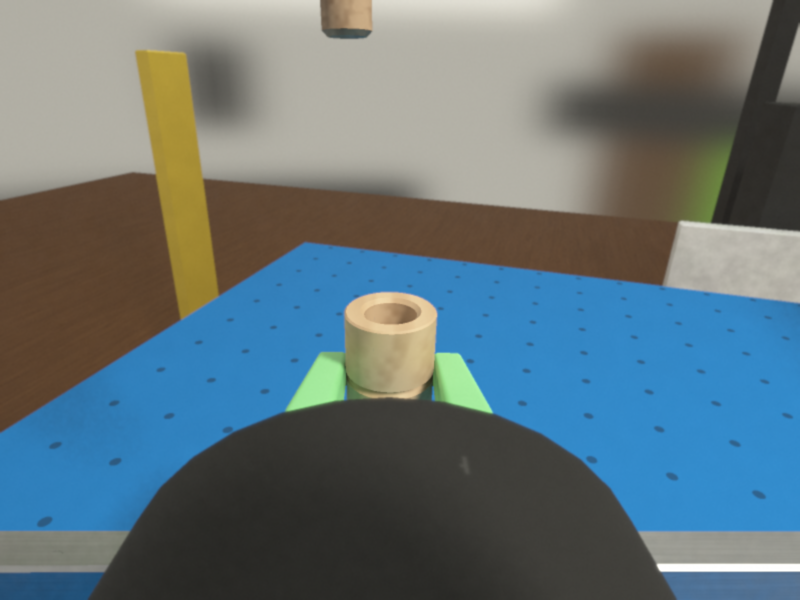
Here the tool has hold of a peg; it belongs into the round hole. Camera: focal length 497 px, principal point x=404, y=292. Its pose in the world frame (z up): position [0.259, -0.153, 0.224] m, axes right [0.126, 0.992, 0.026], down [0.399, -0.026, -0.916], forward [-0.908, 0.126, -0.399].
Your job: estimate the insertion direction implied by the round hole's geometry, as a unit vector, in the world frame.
[-0.01, 0.00, -1.00]
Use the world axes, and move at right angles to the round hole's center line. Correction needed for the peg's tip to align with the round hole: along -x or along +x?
+x
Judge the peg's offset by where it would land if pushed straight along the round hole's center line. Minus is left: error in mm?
-8 mm
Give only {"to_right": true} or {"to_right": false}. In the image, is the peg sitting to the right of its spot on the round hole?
{"to_right": false}
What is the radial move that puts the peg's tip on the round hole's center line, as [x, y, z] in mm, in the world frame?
[0.7, 8.3, 0.0]
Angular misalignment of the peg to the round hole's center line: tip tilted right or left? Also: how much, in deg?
1.3° right
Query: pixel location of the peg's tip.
x=347, y=37
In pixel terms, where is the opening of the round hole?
x=390, y=310
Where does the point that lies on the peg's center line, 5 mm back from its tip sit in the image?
x=346, y=4
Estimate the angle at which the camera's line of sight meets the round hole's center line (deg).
63.9
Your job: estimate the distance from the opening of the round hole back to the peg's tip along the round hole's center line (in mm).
53
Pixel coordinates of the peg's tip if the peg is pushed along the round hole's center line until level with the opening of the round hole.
x=352, y=310
